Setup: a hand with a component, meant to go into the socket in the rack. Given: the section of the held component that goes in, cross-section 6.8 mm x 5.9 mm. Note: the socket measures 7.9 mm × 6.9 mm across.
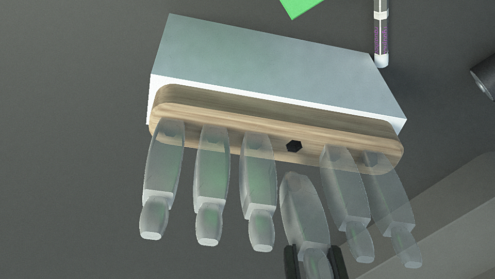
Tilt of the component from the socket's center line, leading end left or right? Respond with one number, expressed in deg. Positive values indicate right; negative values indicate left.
-4

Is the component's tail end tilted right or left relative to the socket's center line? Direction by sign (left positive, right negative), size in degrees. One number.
-4

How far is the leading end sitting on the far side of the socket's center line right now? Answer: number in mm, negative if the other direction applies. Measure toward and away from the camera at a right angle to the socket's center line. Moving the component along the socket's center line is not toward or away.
+7

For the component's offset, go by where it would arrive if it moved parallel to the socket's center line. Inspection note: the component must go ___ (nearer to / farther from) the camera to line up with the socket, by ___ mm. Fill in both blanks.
Nearer to, 7 mm

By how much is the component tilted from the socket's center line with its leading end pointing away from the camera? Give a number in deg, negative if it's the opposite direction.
+10

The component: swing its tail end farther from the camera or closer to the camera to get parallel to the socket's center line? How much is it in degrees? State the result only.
10° farther

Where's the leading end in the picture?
x=291, y=175

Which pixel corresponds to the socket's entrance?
x=294, y=146

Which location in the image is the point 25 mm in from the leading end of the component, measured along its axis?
x=301, y=210

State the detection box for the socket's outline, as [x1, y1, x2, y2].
[286, 140, 302, 152]

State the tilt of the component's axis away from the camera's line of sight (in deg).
35

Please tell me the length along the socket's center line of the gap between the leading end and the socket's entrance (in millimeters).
11

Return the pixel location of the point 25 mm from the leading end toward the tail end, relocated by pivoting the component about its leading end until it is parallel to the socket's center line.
x=298, y=218

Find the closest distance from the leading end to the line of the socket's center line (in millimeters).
8
